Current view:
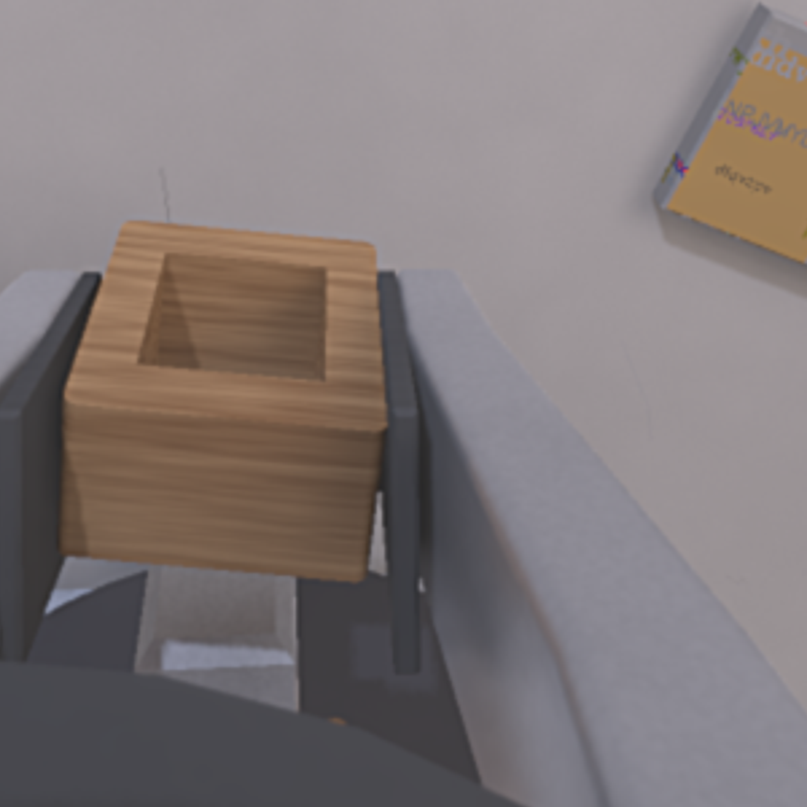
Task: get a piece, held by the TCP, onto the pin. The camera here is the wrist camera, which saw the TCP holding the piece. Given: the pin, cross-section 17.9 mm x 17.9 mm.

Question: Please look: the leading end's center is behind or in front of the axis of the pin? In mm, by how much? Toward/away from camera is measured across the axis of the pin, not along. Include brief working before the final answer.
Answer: Leading end at (226, 449), pin at (218, 581)
Gap along the axis ≈ 20.6 mm
Pushed straight on, it lands at (233, 597)
Its miss has a component of 18.3 px toward the viewer
Scale that way ≈ 7.54 px/mm
Offset = 18.3 / 7.54 = 2.4 mm
Answer: In front, 2.4 mm

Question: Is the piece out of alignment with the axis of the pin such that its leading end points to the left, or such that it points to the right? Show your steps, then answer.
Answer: Leading end at (226, 449)
10 mm back along its center line: (233, 373)
If it were straight, that would be at (222, 373)
The difference has a component of 10.8 px to the right
At about 9.05 px/mm, that's 10.8 / 9.05 = 1.2 mm
Its tail end leans asin(1.2 / 10) = 7° that way, so its leading end points to the left
Answer: Left

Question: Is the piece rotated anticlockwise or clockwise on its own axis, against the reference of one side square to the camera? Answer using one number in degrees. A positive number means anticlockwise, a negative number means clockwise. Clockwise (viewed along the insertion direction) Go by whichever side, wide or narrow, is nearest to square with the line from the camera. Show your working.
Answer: Across its leading end, its midline runs from (88, 437) to (363, 461)
Square to the camera, that would run from (87, 439) to (363, 459)
So it's rolled about 1° clockwise
Answer: -1
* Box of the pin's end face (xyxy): [153, 529, 276, 639]
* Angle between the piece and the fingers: 76 degrees
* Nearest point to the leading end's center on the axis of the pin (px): (210, 435)
